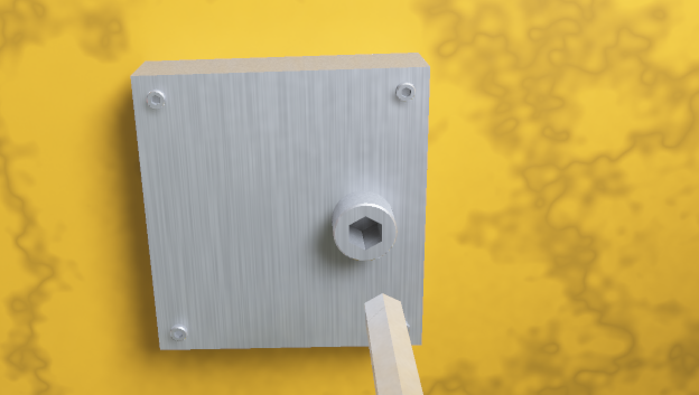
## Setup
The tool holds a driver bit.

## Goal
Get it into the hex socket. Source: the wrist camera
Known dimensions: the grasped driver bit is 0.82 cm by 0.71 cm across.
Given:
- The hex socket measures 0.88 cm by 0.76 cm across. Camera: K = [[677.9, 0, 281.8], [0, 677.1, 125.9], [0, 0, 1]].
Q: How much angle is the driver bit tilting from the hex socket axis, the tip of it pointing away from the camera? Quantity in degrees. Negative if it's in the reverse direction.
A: 0.7

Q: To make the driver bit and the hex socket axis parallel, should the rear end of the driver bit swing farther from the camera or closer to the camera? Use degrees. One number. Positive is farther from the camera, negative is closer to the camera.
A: 0.7

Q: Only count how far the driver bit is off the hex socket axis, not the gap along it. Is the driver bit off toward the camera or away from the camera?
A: away from the camera

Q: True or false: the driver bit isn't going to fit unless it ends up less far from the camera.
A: True
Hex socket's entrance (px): [365, 233]
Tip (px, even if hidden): [382, 310]
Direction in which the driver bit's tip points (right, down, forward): [0.03, -0.30, 0.95]
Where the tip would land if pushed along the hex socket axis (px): [369, 249]
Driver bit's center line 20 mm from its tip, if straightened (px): [396, 376]
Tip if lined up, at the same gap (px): [377, 291]
